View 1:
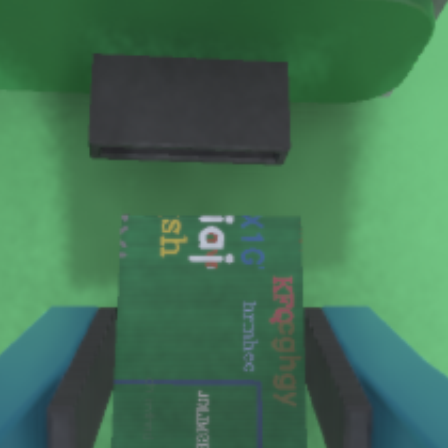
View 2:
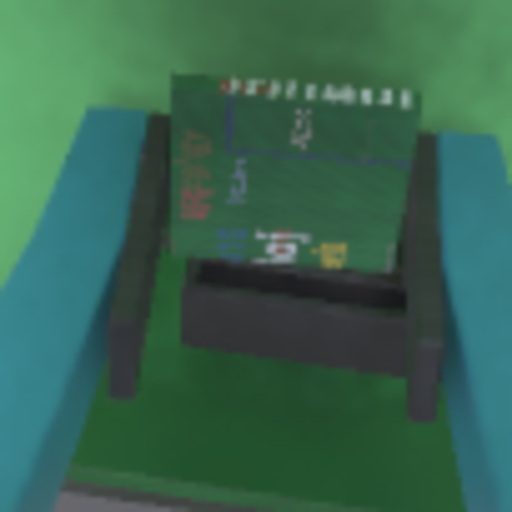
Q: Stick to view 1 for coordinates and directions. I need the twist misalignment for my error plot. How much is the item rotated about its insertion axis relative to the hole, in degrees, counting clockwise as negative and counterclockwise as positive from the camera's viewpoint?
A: 4.9°
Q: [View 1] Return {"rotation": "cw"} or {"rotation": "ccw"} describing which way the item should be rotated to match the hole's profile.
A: {"rotation": "cw"}
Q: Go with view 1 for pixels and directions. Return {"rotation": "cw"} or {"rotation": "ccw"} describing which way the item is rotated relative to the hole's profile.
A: {"rotation": "ccw"}
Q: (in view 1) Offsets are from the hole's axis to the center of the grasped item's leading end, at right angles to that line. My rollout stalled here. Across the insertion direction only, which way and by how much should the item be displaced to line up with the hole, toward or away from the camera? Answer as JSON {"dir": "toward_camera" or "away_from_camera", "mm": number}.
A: {"dir": "away_from_camera", "mm": 2.2}
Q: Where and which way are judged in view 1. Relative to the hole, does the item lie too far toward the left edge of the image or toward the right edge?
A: It lies too far toward the right edge.
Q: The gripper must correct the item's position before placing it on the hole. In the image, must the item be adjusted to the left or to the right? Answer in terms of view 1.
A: To the left
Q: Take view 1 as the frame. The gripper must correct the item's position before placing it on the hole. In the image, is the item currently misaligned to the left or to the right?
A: To the right
